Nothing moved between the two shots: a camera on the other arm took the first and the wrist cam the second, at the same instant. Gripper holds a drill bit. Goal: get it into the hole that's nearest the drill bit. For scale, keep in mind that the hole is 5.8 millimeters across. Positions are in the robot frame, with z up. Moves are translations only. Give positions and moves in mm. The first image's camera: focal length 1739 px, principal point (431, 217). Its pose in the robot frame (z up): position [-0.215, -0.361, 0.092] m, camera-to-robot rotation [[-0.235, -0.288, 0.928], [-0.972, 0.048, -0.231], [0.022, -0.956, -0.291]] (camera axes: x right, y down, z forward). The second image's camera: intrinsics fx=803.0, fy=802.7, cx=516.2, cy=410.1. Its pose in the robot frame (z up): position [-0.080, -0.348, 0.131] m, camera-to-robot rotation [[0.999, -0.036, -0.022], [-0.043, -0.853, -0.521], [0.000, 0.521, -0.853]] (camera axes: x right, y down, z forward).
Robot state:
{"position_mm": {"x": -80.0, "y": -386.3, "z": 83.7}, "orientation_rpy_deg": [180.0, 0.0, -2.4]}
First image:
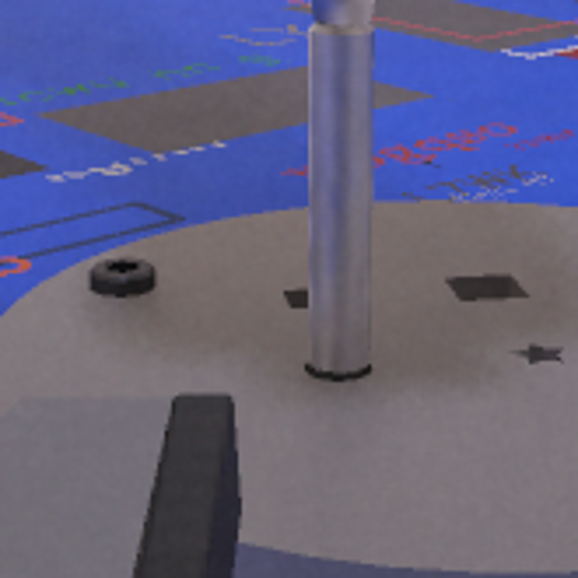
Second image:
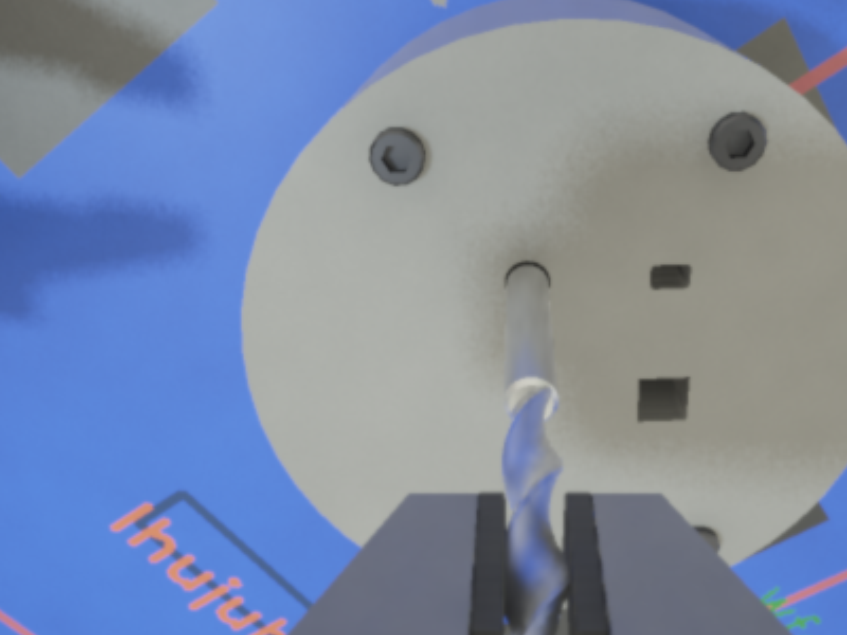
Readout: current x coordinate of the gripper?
-80.0 mm
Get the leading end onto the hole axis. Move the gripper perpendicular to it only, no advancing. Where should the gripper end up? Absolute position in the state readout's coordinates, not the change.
{"x": -80.0, "y": -386.2, "z": 83.7}
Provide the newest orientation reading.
[180.0, 0.0, -2.4]
